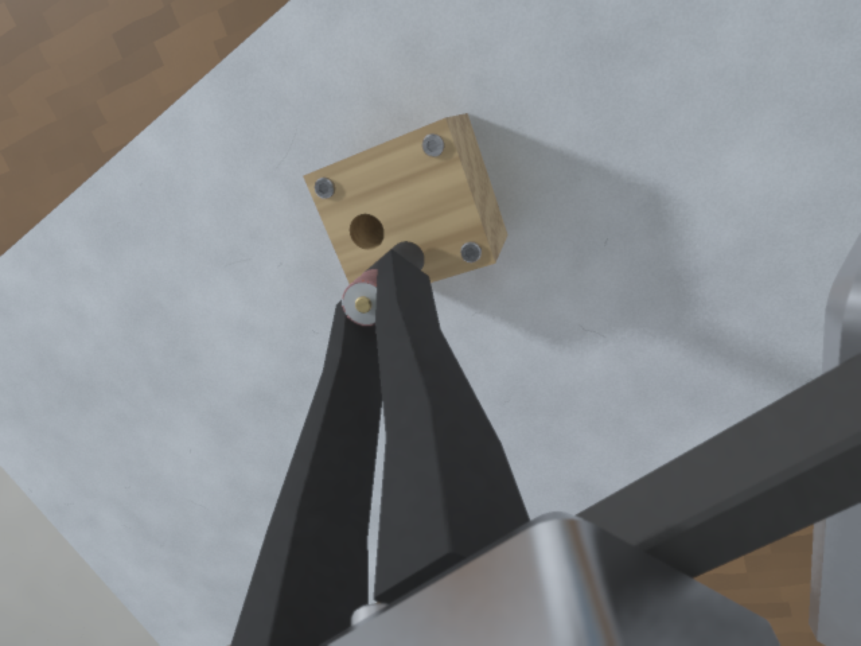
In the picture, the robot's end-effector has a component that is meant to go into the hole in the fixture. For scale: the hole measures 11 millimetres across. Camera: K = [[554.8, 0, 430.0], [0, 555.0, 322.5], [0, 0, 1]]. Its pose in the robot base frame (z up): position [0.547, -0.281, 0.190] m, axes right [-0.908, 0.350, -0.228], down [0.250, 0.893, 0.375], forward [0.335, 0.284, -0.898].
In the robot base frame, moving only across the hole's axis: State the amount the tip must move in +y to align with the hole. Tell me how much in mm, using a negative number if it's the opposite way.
-10.7
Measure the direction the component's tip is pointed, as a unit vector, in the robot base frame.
[0.07, 0.03, -1.00]
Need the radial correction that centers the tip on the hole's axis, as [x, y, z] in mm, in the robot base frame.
[10.3, -10.7, 0.0]
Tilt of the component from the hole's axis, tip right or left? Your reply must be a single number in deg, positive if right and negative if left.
-3
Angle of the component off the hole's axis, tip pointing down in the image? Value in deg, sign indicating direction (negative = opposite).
3
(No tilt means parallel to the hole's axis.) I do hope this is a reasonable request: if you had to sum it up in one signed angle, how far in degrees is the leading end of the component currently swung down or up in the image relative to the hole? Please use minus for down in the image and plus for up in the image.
-3°
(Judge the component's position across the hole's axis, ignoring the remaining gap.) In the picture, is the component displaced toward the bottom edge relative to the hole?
Yes
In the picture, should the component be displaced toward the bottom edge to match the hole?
No
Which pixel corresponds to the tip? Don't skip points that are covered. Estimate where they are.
(407, 258)
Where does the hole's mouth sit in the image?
(366, 232)
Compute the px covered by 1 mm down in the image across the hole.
3.3
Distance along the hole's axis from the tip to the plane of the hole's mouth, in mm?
3.7 mm
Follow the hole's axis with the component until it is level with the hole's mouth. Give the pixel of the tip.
(410, 255)
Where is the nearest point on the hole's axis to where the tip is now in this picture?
(362, 234)
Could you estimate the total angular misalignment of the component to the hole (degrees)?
4°
